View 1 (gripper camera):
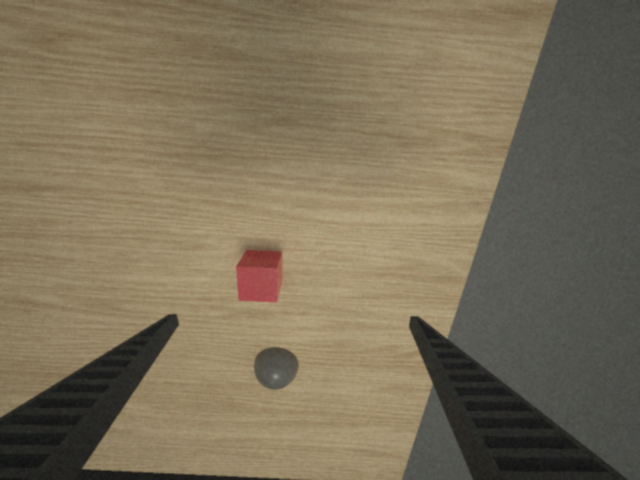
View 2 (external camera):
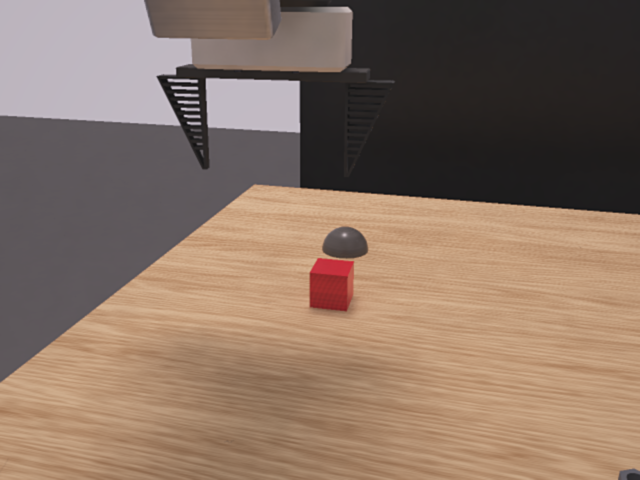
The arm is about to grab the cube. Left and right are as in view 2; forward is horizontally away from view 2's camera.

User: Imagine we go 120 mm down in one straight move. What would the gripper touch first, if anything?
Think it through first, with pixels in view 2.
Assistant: Path of the gripper's tip: (275, 172) to (278, 341)
Height above the table: 102 mm to -19 mm
After 103 mm, a finger hits the table at (213, 313).
Answer: The table
